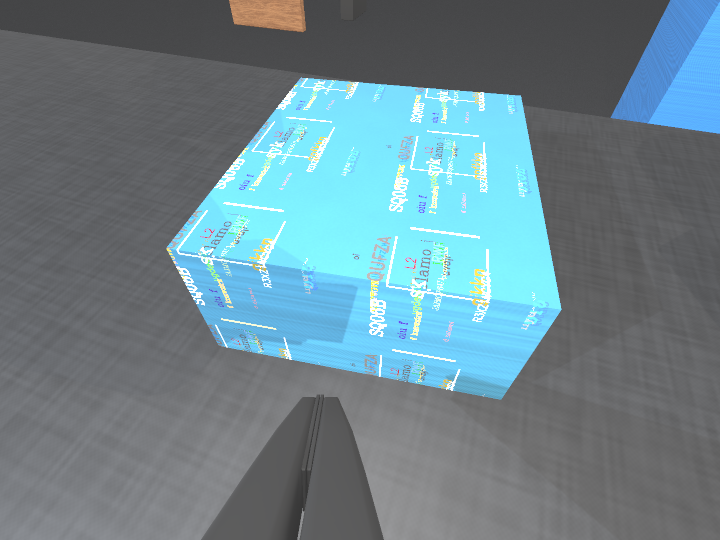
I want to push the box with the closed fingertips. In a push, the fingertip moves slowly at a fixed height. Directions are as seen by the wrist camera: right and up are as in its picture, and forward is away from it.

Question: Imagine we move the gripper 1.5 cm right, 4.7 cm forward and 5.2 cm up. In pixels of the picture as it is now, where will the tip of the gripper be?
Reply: (371, 228)

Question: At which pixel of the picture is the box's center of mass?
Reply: (383, 209)

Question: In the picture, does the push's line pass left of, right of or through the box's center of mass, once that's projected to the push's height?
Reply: Through it

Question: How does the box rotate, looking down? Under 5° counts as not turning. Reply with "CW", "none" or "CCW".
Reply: none
